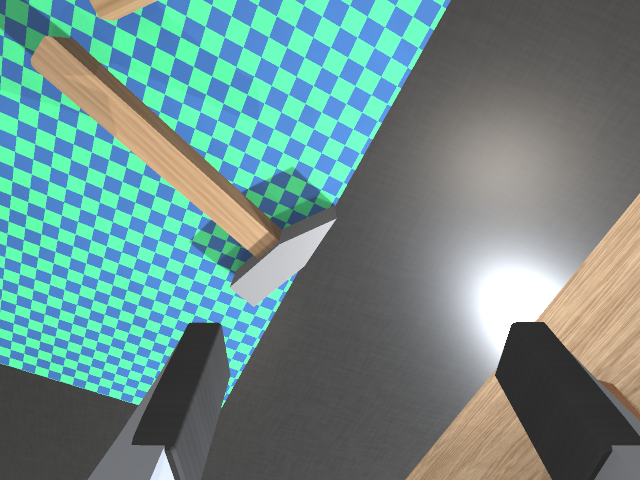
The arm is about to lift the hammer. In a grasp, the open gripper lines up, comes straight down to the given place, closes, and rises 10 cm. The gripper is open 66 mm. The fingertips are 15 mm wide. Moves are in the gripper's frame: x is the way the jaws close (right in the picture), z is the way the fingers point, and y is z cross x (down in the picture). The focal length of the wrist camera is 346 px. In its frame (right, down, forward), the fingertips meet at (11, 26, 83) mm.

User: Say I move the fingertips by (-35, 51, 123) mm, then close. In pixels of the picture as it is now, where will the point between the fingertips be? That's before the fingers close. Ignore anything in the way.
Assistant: (281, 262)

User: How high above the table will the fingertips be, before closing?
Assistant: 14 mm

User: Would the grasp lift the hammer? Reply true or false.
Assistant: true
